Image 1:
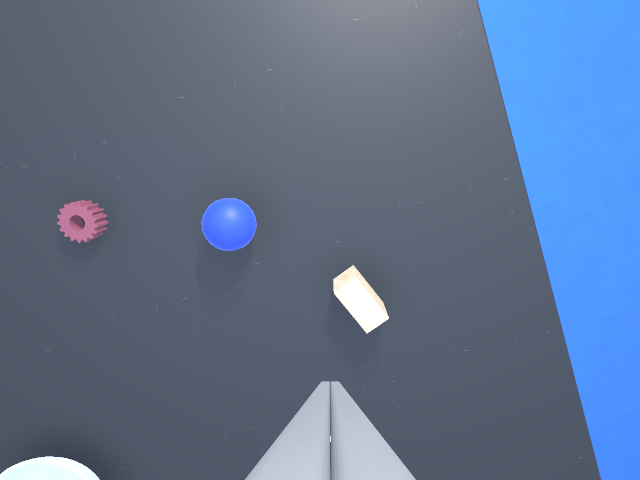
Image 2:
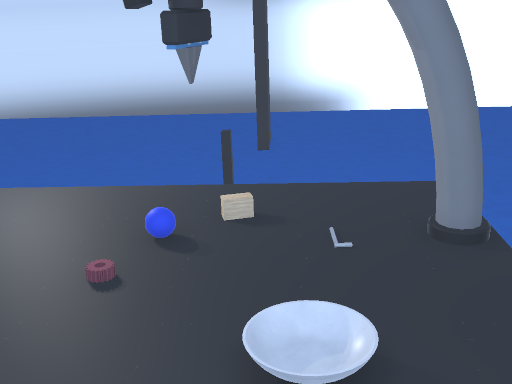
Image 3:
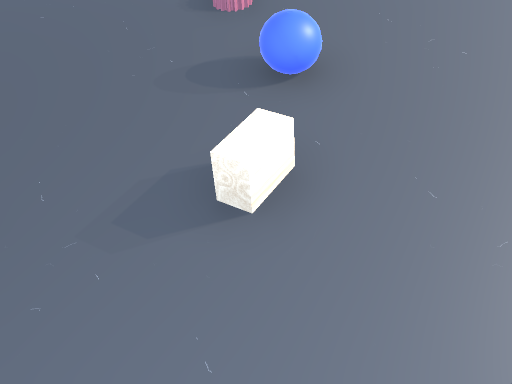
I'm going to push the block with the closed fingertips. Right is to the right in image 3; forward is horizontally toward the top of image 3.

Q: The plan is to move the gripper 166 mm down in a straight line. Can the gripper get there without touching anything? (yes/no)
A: yes
